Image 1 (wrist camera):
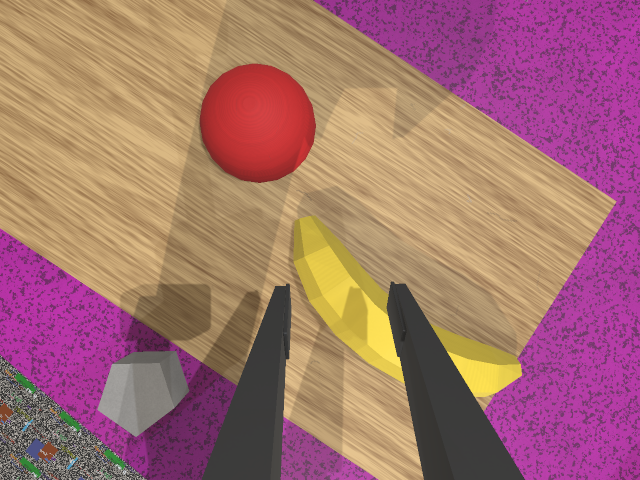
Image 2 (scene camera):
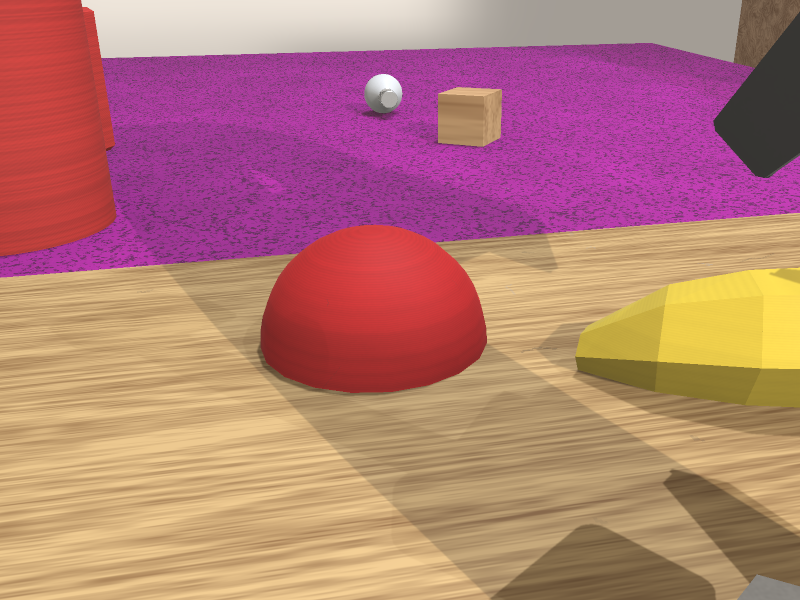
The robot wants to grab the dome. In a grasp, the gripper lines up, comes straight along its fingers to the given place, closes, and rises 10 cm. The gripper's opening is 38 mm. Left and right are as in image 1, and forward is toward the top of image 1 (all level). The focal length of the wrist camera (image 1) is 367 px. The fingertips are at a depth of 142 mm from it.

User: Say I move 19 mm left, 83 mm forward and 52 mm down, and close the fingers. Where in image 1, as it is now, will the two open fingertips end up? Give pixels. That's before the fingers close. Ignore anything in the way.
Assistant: [262, 129] and [333, 128]

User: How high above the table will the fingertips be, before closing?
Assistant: 11 mm

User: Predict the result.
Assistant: A finger hits the dome on the way in.

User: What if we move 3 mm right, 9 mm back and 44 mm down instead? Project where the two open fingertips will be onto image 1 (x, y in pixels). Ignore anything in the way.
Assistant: [302, 302] and [376, 301]

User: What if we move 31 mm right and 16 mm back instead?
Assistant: [371, 338] and [469, 336]

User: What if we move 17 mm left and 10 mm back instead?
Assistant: [245, 322] and [343, 320]

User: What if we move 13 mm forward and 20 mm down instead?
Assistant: [293, 260] and [379, 259]
